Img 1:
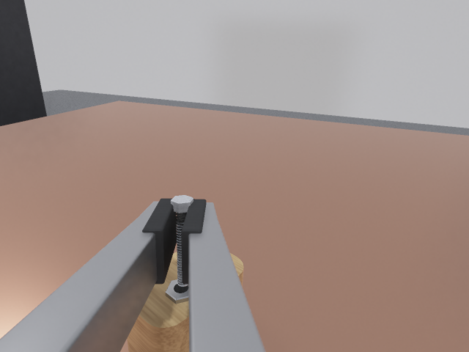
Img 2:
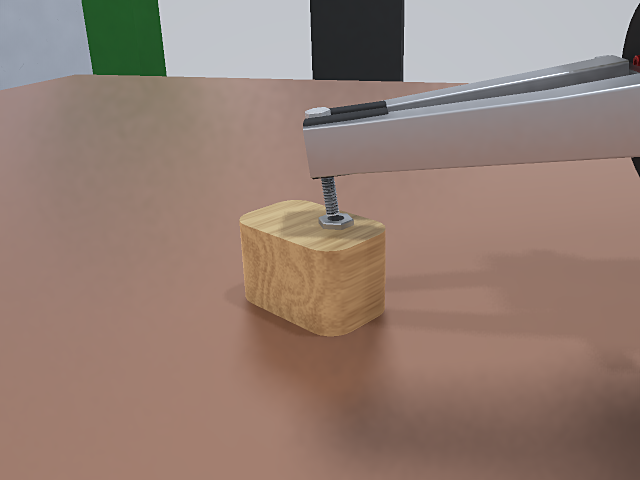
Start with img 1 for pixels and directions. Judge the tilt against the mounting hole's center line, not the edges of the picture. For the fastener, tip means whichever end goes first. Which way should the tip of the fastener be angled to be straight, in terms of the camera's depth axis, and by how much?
Away from the camera, 7°

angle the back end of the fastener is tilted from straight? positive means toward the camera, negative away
-7°

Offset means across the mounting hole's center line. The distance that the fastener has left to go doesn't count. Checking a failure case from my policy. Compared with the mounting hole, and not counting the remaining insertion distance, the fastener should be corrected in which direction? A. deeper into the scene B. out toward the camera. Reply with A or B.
B

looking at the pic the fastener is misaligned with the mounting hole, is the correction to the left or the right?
to the left

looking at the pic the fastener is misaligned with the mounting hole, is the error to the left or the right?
to the right

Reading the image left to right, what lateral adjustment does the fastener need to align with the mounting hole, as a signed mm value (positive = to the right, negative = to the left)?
-0.9 mm
